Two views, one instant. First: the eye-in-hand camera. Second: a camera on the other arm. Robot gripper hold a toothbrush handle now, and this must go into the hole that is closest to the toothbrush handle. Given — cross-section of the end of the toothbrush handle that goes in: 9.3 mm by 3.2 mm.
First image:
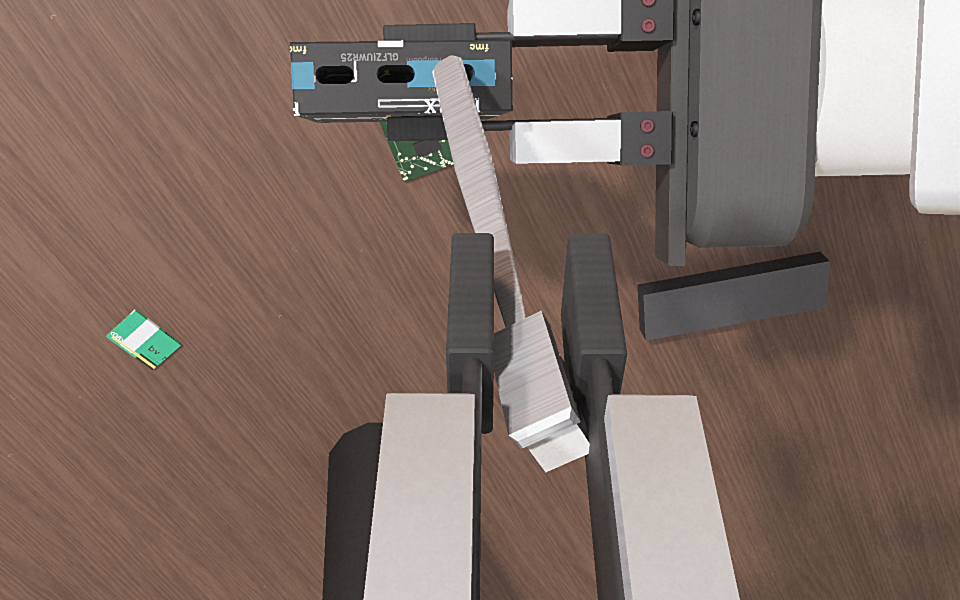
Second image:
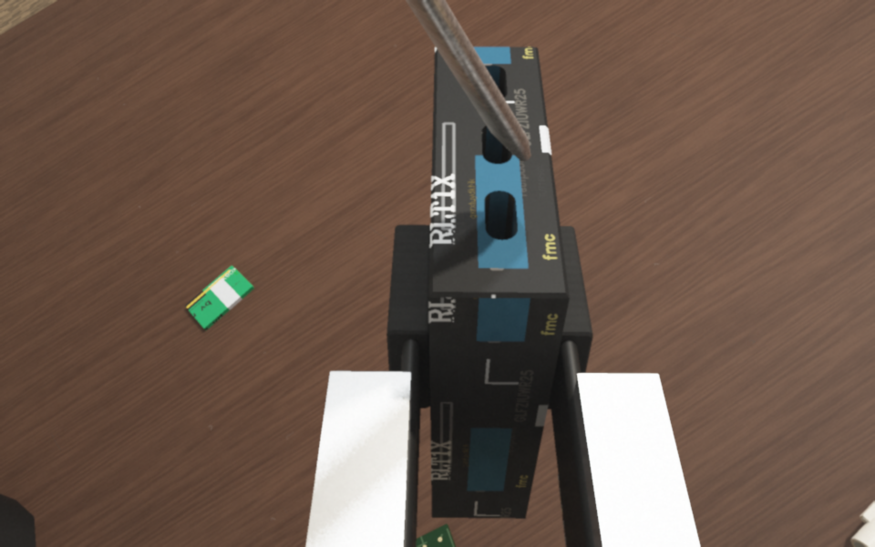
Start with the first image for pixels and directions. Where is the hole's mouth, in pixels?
(456,73)
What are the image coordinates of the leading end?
(445,61)
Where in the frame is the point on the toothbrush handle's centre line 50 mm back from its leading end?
(468,144)
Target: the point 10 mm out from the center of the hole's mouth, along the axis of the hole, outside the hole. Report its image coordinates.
(458,70)
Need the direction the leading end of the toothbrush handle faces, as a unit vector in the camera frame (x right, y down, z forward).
[-0.14, -0.61, 0.78]
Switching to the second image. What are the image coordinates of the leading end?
(519,151)
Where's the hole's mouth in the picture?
(500,214)
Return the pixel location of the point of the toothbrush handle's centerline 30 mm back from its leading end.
(426,2)
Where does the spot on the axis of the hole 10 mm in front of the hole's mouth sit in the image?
(504,168)
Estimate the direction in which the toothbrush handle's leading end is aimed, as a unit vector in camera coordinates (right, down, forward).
[0.47, 0.54, 0.69]
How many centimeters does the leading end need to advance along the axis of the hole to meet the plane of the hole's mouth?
1.04 cm
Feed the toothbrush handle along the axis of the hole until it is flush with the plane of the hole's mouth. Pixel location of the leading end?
(514,199)
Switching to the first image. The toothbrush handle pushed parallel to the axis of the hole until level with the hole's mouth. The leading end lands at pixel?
(444,64)
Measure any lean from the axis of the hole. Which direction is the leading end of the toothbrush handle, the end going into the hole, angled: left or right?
left
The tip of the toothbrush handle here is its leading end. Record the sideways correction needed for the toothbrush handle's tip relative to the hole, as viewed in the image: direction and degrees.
Right, 3°
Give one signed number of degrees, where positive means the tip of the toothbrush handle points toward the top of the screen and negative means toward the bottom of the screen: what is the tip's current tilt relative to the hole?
28
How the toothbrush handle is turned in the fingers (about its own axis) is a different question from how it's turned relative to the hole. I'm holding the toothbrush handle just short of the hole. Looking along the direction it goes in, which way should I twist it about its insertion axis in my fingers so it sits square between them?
Clockwise
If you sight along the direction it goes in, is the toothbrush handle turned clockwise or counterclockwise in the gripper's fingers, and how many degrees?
Counterclockwise, 27 degrees
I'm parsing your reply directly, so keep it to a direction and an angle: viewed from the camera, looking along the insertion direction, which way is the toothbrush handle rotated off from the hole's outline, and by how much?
counterclockwise 29°
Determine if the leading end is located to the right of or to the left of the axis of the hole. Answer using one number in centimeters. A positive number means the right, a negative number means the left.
-0.36
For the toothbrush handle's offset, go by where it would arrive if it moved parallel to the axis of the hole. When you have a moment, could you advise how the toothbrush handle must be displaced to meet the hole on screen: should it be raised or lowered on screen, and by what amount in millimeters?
Lowered, 2.3 mm
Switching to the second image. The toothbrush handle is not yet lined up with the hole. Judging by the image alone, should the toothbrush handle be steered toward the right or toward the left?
Toward the left
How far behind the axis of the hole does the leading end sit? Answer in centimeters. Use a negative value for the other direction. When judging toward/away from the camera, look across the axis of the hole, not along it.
0.38
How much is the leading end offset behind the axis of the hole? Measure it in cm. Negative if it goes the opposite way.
0.38
